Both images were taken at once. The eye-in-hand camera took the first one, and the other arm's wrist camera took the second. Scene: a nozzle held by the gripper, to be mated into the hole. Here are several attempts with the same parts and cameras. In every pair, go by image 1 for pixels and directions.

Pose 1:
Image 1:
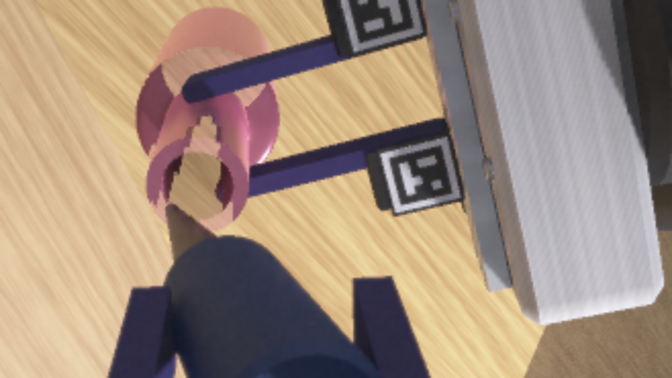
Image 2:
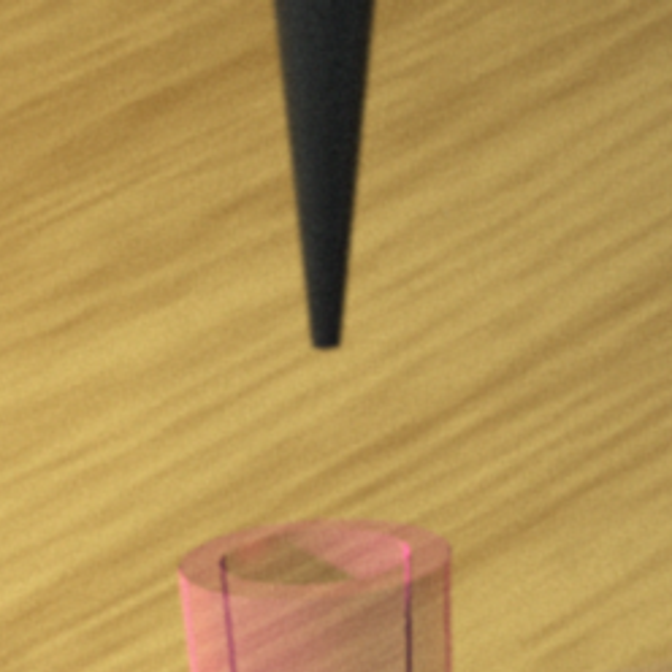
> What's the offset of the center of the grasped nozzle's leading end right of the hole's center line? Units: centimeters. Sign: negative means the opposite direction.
-0.42

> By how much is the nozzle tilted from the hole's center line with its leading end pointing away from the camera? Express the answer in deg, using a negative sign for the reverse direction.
9

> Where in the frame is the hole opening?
(197, 186)

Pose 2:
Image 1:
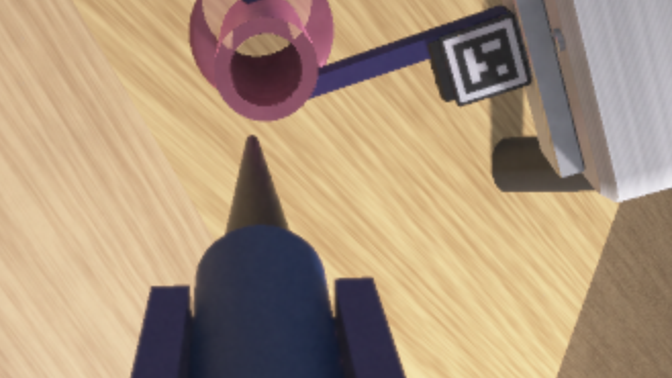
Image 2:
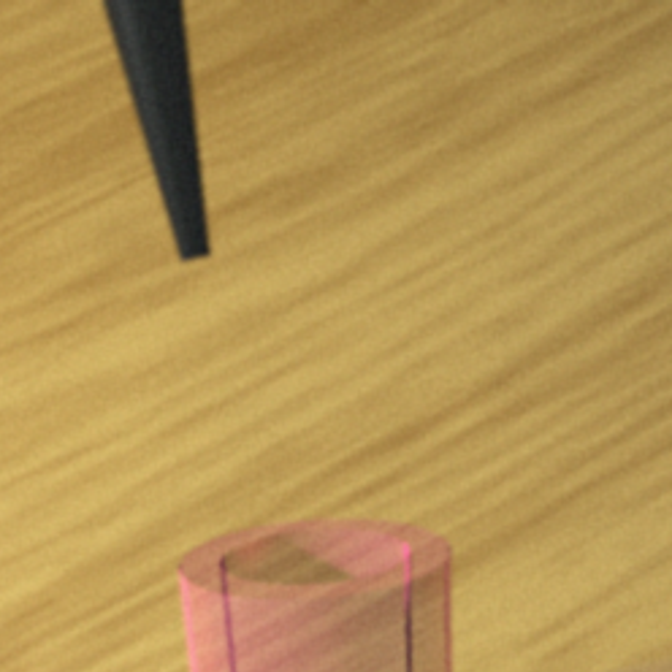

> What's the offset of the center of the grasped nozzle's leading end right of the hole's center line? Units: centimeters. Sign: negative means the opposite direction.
-0.28

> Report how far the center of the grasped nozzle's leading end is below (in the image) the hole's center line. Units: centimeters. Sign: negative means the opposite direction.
0.91

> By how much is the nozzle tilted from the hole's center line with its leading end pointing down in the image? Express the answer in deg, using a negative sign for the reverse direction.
-7

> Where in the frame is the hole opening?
(265, 70)

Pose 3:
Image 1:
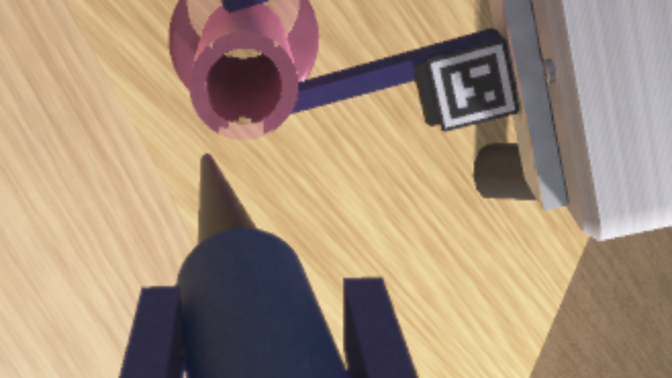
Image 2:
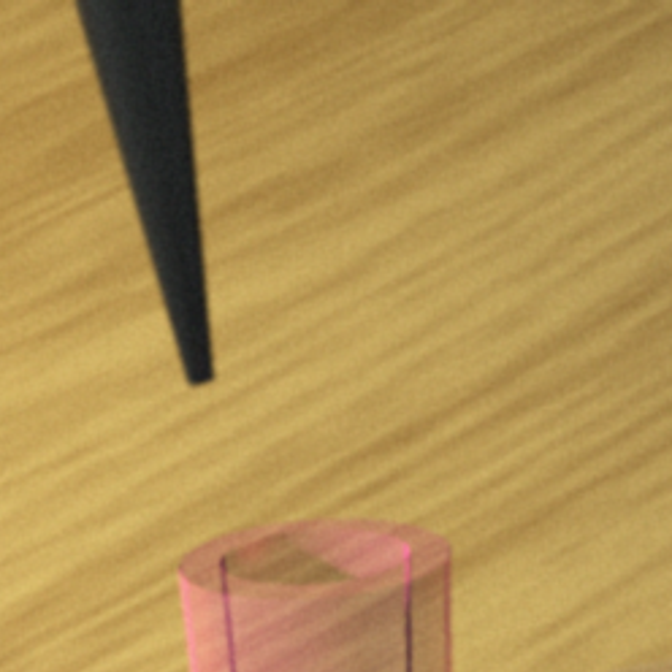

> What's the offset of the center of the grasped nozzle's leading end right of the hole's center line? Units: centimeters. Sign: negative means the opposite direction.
-0.67

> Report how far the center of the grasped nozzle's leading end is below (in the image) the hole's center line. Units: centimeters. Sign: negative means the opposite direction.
1.09

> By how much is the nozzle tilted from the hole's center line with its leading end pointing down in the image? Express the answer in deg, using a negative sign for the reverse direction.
-2

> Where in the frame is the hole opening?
(243, 87)
